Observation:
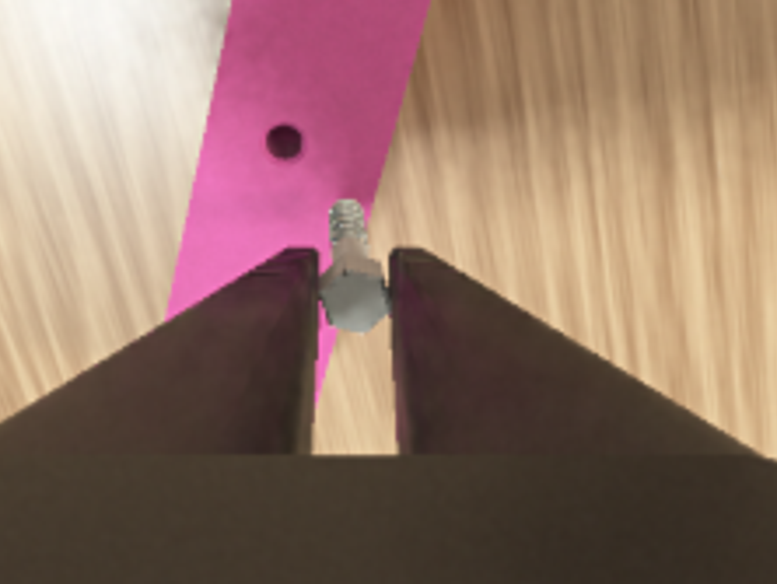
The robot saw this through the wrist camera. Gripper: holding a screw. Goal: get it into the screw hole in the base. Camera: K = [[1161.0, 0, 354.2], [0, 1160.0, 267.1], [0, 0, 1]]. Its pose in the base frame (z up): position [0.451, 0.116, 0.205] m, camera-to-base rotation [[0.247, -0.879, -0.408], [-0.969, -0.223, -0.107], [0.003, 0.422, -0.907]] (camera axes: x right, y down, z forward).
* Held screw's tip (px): x=345, y=214
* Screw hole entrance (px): x=283, y=143
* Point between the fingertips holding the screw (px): x=354, y=276
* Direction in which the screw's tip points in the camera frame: [-0.05, -0.42, 0.91]
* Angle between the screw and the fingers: 5°
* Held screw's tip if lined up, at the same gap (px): x=281, y=155
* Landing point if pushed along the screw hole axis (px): x=346, y=201
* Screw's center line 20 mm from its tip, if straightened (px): x=345, y=265
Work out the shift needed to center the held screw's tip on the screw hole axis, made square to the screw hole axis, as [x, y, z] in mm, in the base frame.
[7.4, 12.6, 0.0]
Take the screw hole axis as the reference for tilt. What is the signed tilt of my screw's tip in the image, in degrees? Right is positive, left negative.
-3°
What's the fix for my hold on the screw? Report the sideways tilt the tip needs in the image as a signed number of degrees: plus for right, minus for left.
3°
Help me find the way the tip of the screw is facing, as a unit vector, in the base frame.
[-0.01, 0.05, -1.00]
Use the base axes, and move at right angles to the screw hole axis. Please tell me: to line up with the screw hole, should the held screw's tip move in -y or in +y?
+y
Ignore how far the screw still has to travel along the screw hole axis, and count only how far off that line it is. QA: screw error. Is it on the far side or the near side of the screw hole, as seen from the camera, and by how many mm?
Far side, 9.3 mm
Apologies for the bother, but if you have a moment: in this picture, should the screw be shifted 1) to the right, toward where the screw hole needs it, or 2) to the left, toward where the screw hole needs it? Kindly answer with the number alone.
2
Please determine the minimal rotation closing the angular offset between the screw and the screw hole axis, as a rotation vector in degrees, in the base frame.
[-3, -1, 0]
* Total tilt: 3°
